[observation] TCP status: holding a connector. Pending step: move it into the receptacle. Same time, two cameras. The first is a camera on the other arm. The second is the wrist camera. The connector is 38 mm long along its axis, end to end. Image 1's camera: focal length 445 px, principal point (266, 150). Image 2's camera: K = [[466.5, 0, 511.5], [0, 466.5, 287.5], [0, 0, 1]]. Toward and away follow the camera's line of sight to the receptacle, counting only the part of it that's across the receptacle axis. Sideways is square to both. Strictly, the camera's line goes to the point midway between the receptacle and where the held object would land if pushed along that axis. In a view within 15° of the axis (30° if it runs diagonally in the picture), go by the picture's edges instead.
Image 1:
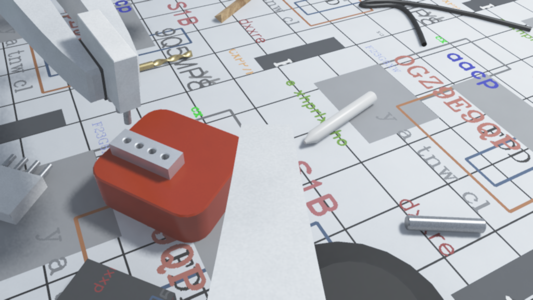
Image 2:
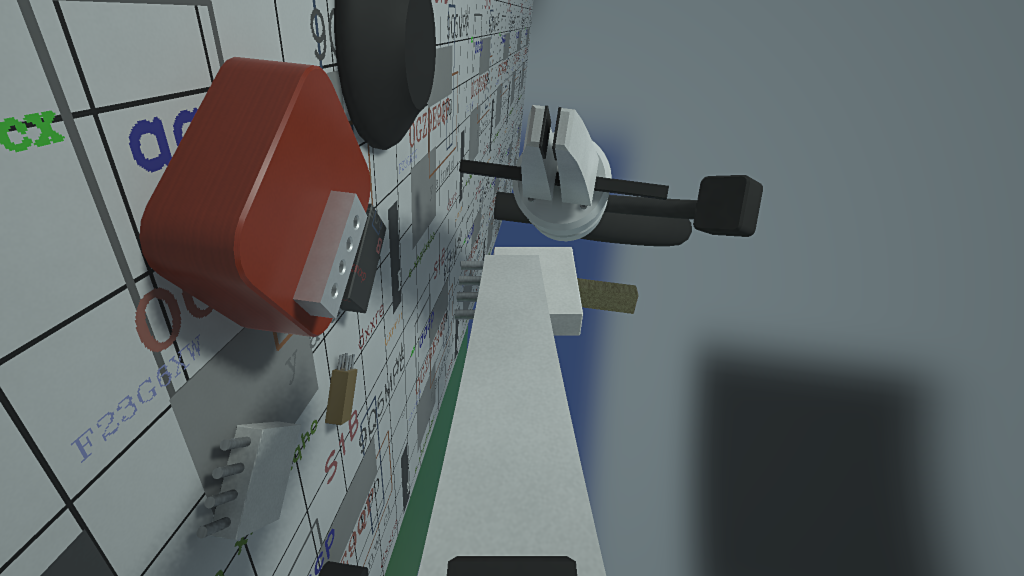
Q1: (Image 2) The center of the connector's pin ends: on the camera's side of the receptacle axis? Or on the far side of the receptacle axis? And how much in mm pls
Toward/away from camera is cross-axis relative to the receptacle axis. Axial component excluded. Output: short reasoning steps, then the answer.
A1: Image 2: leading end at (458, 288), receptacle at (346, 255)
Image 1: leading end at (115, 105), receptacle at (145, 148)
Let g be the gap along the axis, d the offset away from image 2's camera, and s the offset downward in image 2
s ≈ 5.9 mm
In image 2 it looks 34.9 mm out along the axis: 0.92 g + 0.38 d - 0.01 s = 34.9
In image 1 it looks 21.4 mm out along the axis: 0.72 g - 0.64 d + 0.27 s = 21.4
Solving: g = 34.7 mm, d = 8.1 mm
Answer: 8.1 mm to the far side

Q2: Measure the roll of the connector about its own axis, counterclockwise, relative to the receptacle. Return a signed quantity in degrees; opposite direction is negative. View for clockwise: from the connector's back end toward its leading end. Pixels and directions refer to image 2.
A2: -25

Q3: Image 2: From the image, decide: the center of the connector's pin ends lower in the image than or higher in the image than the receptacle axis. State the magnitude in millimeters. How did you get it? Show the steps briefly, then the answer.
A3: Leading end at (458, 288), receptacle at (346, 255)
Gap along the axis ≈ 34.7 mm
Pushed straight in, it lands at (353, 275)
Its miss has a component of 18.5 px down in the image
Scale that way ≈ 3.15 px/mm
Offset = 18.5 / 3.15 = 5.9 mm
Answer: 5.9 mm lower

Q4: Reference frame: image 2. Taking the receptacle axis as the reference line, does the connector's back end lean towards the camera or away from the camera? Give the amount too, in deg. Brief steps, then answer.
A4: If it were straight, the connector would be seen about 81° from end-on
It's seen about 83° from end-on
Its back end leans 83 - 81 = 2° away from the camera, so its leading end points towards the camera
Answer: 2 degrees away
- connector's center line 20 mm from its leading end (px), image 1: (110, 70)
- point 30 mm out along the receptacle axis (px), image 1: (135, 102)
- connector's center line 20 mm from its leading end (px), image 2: (520, 288)
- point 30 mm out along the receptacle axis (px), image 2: (441, 267)
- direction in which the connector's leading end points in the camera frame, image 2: [-1.00, 0.00, 0.00]
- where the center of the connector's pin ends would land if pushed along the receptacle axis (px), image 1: (130, 158)

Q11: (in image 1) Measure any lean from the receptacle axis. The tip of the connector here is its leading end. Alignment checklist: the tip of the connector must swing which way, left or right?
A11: right

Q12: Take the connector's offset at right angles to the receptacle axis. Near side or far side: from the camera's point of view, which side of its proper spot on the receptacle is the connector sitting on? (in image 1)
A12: Near side
